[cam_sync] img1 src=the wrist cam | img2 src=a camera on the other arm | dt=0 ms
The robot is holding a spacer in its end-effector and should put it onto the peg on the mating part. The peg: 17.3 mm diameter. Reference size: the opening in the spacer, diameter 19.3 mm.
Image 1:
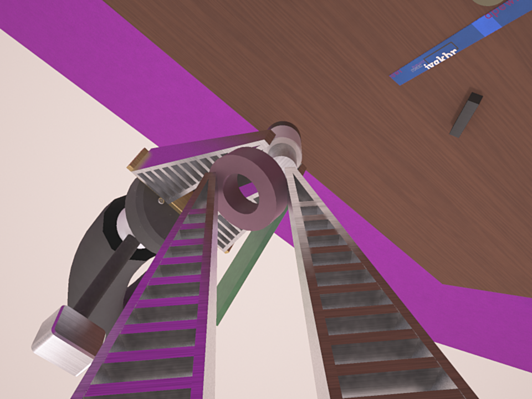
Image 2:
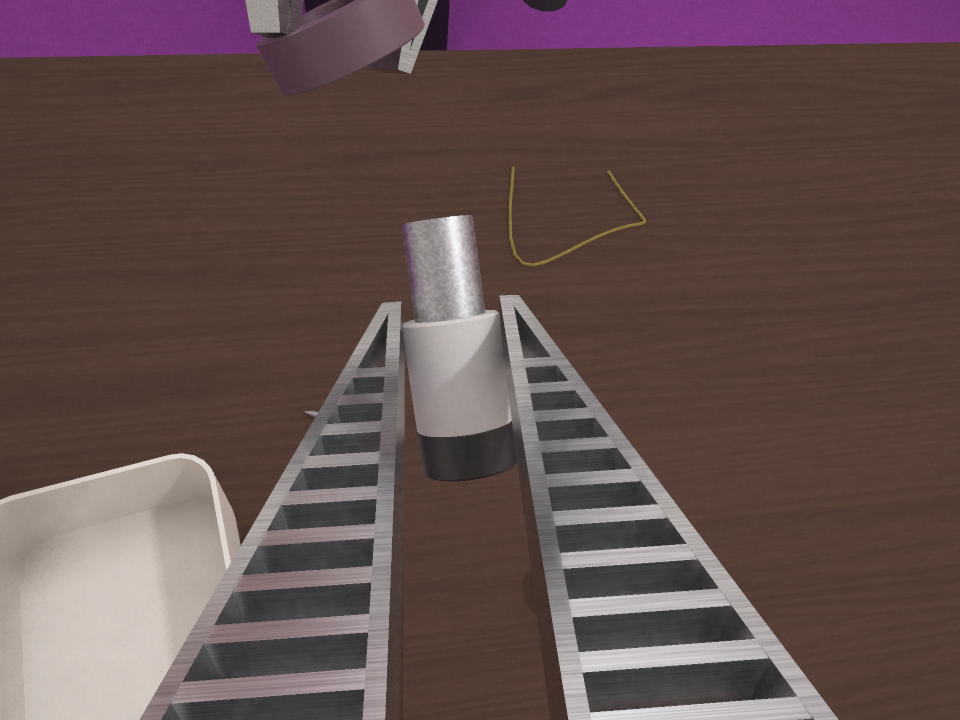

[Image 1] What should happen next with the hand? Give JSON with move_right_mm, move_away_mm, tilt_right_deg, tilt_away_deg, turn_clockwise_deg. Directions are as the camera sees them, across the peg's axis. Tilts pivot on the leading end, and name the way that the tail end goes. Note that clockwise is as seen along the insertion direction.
{"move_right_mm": 12.3, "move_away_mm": 6.8, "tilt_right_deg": 28, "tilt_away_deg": -7, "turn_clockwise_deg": 0}
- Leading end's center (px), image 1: (254, 184)
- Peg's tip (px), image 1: (281, 171)
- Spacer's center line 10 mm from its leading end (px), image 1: (242, 193)
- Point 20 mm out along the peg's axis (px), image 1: (280, 185)
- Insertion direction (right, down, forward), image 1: [0.05, -0.42, 0.91]
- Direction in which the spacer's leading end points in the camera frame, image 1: [0.52, -0.41, 0.75]
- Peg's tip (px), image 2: (436, 220)
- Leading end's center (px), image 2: (352, 58)
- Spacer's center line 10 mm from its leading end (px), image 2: (331, 14)
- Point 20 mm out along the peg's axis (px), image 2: (424, 134)
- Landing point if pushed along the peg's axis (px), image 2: (378, 227)
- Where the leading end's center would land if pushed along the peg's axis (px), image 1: (259, 156)
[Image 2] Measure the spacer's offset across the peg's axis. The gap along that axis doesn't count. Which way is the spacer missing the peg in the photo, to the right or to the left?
It's missing it to the left.
